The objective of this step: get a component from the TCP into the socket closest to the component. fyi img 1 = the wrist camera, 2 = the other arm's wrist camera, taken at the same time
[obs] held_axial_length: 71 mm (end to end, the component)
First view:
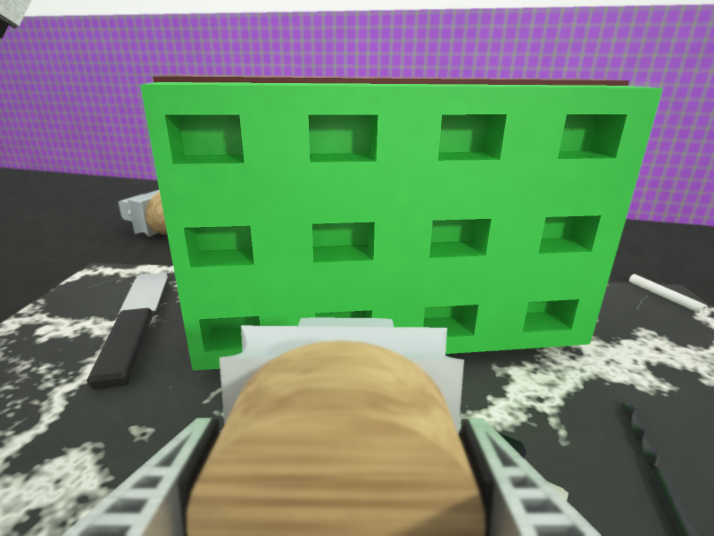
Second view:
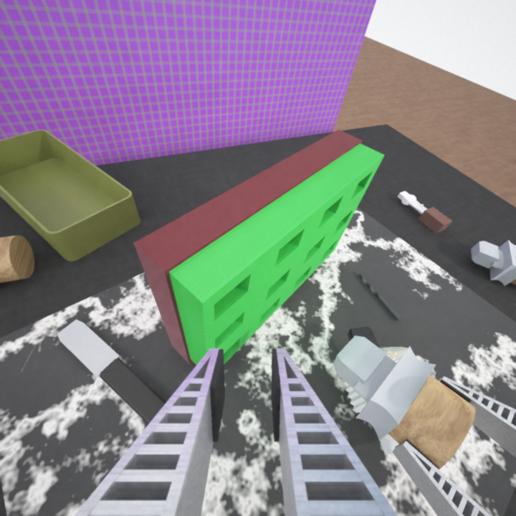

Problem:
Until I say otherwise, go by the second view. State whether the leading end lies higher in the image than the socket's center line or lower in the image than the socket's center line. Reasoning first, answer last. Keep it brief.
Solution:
Leading end at (344, 350), socket at (277, 284)
Gap along the axis ≈ 66.5 mm
Pushed straight in, it lands at (272, 292)
Its miss has a component of 9.5 px down in the image
Scale that way ≈ 1.26 px/mm
Offset = 9.5 / 1.26 = 7.5 mm
So: Lower

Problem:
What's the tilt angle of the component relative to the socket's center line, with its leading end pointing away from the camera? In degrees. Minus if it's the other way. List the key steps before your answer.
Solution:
If it were straight, the component would be seen about 95° from end-on
It's seen about 82° from end-on
Its tail end leans 95 - 82 = 13° closer to the camera, so its leading end points farther from the camera
So: 13

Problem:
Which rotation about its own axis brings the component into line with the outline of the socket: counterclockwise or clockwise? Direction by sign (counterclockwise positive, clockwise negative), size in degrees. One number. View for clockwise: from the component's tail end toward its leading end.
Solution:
1
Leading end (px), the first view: (346, 339)
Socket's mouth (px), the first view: (343, 242)
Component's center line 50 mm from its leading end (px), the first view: (340, 442)
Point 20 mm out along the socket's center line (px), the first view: (348, 260)
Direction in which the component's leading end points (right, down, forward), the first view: [0.00, -0.25, 0.97]
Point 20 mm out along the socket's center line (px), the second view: (298, 300)
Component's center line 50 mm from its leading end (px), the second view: (413, 407)
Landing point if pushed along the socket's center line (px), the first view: (331, 255)
